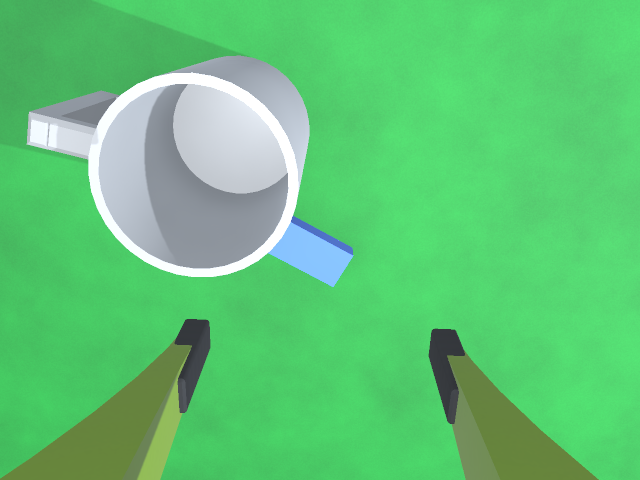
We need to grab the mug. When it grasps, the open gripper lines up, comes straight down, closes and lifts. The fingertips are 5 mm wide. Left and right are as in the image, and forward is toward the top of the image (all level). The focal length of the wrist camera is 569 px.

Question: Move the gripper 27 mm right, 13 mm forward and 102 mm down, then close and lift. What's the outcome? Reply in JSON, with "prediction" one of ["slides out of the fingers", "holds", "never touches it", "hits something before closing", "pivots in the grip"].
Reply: {"prediction": "never touches it"}

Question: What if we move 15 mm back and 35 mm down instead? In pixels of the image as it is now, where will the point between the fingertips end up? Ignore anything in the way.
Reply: (322, 321)

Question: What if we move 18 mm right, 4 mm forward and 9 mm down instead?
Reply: (397, 301)
